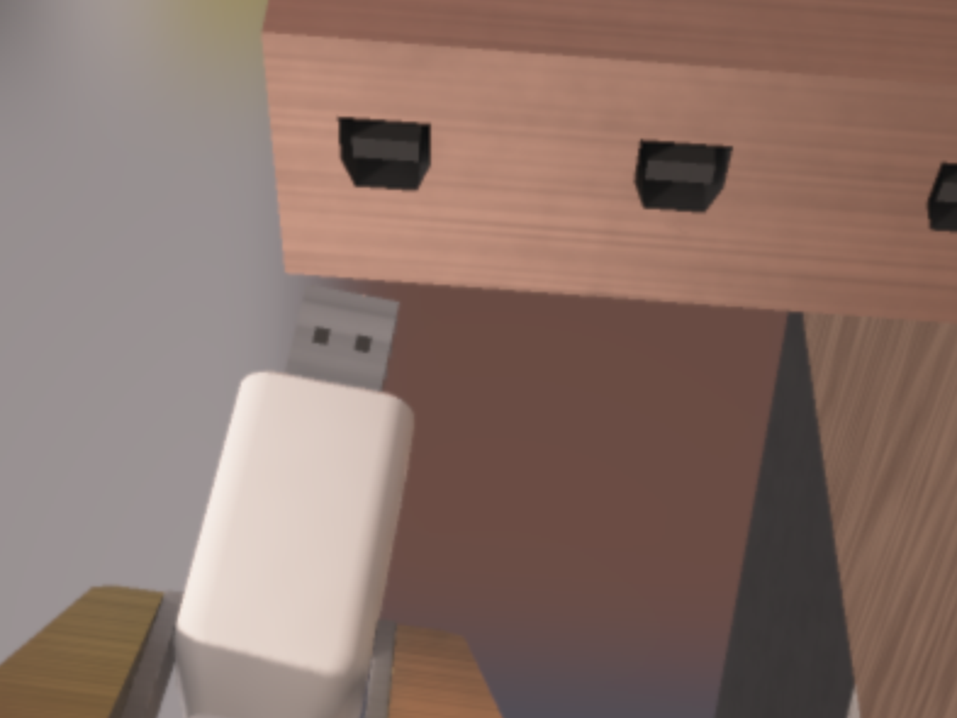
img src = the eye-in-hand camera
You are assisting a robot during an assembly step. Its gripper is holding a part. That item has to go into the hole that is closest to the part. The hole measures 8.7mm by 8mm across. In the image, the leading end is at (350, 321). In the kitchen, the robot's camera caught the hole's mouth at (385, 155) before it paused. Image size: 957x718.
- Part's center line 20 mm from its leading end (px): (309, 500)
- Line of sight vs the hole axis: 40°
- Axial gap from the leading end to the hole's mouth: 21.9 mm
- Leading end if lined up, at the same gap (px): (361, 323)
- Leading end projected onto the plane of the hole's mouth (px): (375, 152)
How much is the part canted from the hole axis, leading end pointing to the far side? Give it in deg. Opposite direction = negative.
-1
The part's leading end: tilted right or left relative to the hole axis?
Right
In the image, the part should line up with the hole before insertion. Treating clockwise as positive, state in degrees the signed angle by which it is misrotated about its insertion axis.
+6°
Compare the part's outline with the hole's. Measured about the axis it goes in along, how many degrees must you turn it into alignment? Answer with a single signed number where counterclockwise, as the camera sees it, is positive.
+6 degrees
